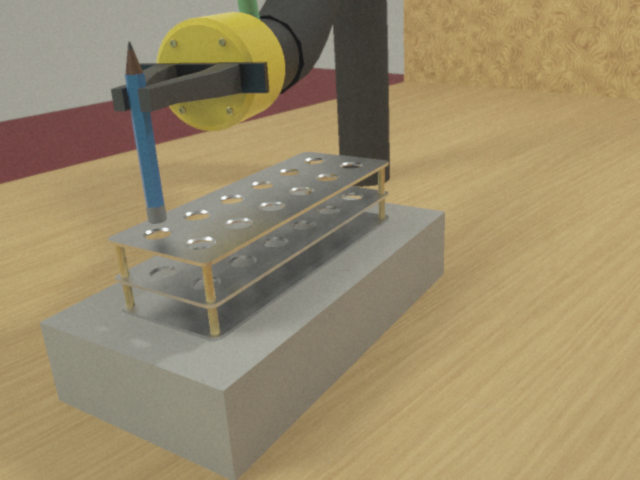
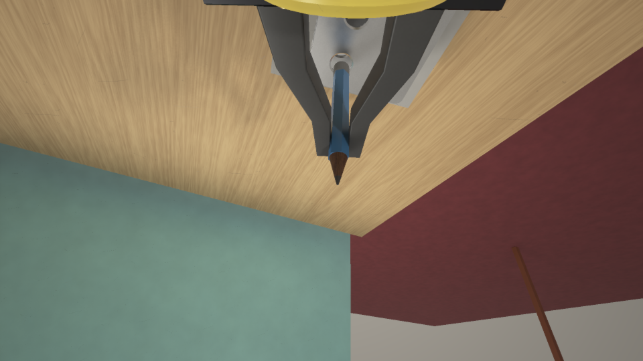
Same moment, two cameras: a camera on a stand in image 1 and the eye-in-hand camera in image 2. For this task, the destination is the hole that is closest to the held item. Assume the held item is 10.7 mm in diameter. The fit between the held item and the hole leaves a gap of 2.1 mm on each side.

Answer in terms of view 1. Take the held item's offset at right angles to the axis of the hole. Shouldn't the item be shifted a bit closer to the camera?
Yes
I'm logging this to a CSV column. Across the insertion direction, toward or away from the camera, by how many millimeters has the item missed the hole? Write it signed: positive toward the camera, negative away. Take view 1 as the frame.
-1.3
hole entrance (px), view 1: (157, 233)
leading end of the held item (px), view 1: (157, 221)
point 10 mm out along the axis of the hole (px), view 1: (155, 217)
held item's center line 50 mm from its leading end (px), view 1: (144, 135)
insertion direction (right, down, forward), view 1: [0.05, 0.92, 0.38]
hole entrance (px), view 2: (341, 64)
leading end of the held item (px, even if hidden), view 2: (341, 67)
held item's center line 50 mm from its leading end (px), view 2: (339, 115)
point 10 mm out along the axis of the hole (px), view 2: (340, 72)
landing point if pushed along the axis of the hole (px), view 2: (341, 62)
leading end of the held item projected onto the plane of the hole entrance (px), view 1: (159, 232)
